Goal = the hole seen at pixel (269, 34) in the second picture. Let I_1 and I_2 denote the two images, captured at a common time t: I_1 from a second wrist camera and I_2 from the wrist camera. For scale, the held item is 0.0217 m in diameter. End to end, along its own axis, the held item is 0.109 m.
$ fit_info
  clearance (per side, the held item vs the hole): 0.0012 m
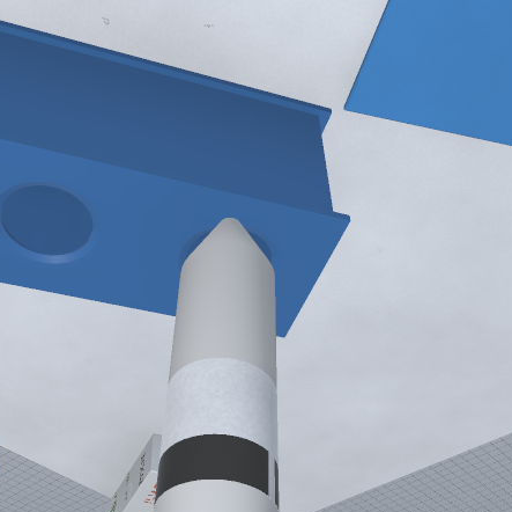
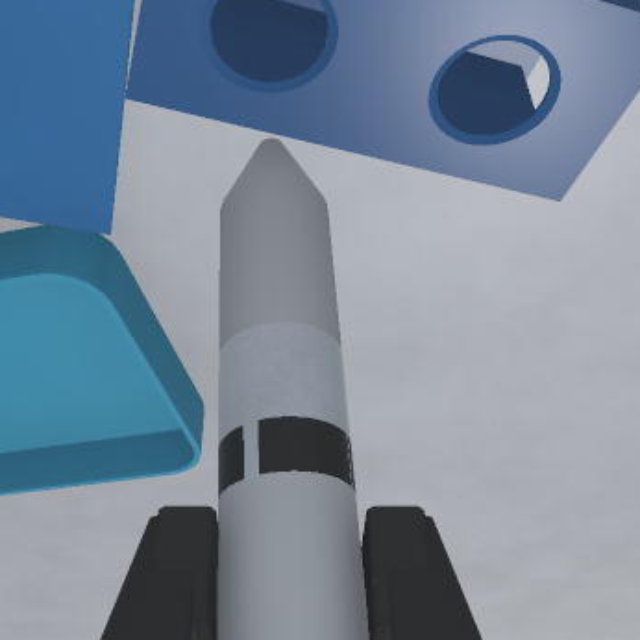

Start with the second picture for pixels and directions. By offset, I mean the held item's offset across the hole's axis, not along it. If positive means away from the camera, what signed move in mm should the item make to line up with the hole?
-21.5 mm
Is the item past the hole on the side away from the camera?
Yes
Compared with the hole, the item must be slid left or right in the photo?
Left
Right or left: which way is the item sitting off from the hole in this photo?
right
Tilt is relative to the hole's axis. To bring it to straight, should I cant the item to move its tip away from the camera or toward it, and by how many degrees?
Tip away from the camera, 4°
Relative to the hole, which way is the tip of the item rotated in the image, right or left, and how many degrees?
Left, 3 degrees
